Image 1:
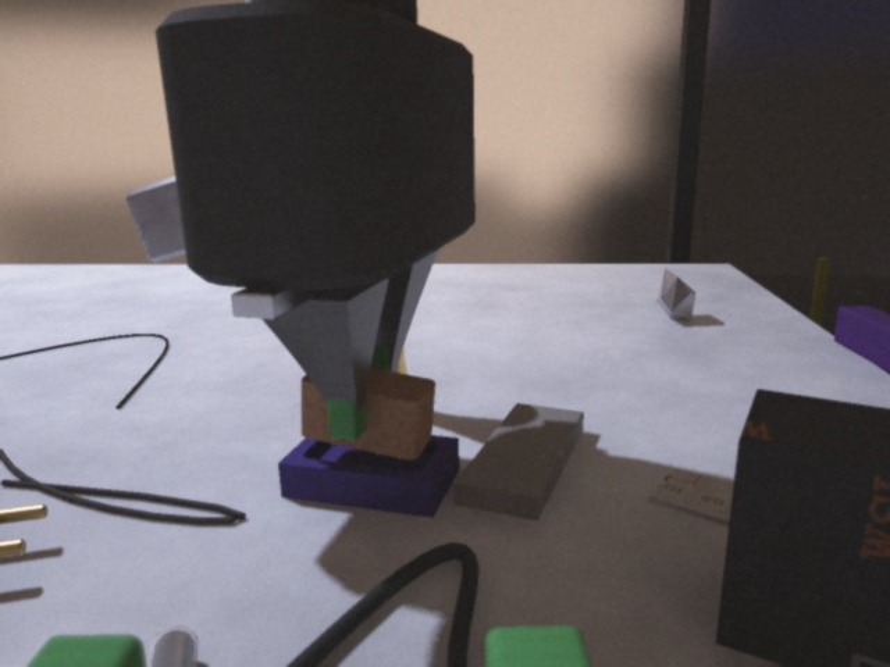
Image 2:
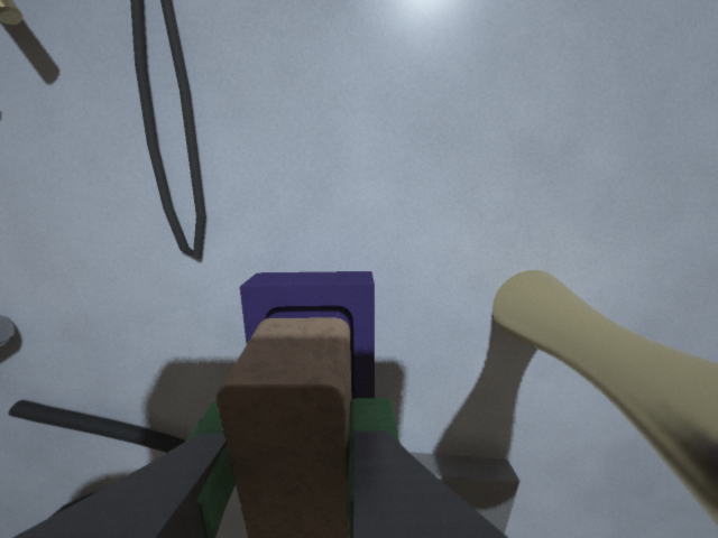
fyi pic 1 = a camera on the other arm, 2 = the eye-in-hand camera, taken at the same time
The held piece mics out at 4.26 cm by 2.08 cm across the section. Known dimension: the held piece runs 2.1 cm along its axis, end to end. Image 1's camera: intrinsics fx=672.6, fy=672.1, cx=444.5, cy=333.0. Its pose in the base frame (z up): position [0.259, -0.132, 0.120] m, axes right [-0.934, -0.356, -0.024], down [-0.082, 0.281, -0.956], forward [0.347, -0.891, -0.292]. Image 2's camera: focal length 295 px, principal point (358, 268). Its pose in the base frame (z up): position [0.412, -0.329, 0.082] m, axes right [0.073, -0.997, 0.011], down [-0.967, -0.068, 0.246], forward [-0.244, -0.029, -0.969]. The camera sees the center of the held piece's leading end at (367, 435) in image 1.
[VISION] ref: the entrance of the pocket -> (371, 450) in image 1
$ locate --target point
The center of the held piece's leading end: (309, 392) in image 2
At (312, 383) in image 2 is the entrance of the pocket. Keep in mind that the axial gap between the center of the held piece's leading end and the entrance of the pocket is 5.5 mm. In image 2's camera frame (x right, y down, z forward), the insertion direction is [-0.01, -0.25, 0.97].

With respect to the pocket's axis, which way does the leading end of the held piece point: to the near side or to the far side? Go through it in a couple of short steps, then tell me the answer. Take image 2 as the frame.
Leading end at (309, 392)
20 mm back along its center line: (291, 473)
If it were straight, that would be at (293, 464)
The difference has a component of 9.7 px to the far side
At about 4.37 px/mm, that's 9.7 / 4.37 = 2.2 mm
Its tail end leans asin(2.2 / 20) = 6° that way, so its leading end points to the near side
Final answer: Near side
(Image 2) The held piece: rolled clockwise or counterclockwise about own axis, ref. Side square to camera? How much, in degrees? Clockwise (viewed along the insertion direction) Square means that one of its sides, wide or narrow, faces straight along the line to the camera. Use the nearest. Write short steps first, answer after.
Across its leading end, its midline runs from (267, 392) to (351, 392)
Square to the camera, that would run from (268, 384) to (350, 400)
So it's rolled about 14° counterclockwise
Final answer: Counterclockwise, 14 deg
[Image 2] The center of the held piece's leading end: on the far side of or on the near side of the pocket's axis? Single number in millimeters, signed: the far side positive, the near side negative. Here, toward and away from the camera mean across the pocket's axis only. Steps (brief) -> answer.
Image 2: leading end at (309, 392), pocket at (312, 383)
Image 1: leading end at (367, 435), pocket at (371, 450)
Let g be the gap along the axis, d the offset away from image 2's camera, and s the offset to the right in image 2
s ≈ -0.3 mm
In image 2 it looks 2.2 mm out along the axis: 0.59 g + 0.81 d = 2.2
In image 1 it looks 5.1 mm out along the axis: 0.9 g - 0.27 d + 0.35 s = 5.1
Solving: g = 5.4 mm, d = -1.2 mm
Final answer: -1.2
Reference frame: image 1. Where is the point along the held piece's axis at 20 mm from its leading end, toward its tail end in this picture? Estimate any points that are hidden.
(369, 383)
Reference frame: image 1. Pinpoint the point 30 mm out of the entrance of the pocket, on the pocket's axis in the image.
(366, 369)
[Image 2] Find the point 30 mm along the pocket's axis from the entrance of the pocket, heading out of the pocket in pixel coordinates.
(287, 493)
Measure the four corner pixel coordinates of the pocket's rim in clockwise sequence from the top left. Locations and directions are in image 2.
(263, 306), (353, 305), (355, 450), (277, 451)
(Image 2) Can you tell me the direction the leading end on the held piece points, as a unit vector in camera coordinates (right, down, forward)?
[0.01, -0.35, 0.94]
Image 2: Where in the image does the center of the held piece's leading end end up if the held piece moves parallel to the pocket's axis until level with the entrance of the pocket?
(312, 379)
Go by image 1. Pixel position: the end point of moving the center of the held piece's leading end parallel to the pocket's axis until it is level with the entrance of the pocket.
(368, 449)
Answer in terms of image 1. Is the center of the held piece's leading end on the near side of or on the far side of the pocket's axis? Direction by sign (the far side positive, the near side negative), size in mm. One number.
+0.5
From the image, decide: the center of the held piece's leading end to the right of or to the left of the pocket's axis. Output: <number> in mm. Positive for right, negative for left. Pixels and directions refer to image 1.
-1.1
